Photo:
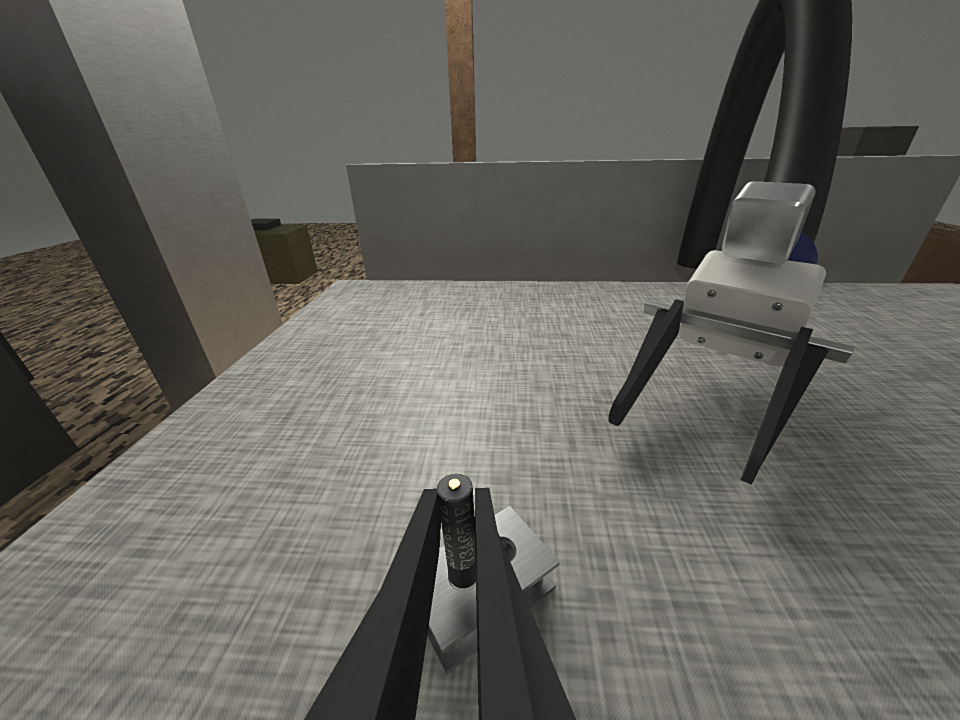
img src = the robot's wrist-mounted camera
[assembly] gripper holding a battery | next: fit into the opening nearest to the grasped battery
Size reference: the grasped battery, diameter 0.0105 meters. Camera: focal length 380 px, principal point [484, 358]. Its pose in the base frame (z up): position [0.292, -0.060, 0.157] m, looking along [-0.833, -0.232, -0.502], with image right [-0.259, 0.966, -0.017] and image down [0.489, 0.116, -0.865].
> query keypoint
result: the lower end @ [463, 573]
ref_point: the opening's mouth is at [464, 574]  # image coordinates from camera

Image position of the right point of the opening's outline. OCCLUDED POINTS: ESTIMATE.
[479, 572]
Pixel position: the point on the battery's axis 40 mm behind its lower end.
[455, 495]
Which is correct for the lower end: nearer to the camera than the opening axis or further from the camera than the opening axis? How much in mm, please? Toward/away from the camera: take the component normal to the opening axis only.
Nearer, 4 mm
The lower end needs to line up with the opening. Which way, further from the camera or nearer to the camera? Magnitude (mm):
Further, 4 mm
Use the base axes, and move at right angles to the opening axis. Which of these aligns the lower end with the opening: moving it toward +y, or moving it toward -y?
-y
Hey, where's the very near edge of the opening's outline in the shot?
[465, 589]
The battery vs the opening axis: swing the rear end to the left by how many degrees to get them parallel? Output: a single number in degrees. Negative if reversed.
-1
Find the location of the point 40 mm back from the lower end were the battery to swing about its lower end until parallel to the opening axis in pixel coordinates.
[457, 495]
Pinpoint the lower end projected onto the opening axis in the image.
[463, 562]
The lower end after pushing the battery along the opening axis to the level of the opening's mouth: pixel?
[464, 586]
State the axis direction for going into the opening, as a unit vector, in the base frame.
[0.00, 0.00, -1.00]
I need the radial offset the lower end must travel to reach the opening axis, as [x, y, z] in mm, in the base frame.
[-3.9, -1.3, 0.0]
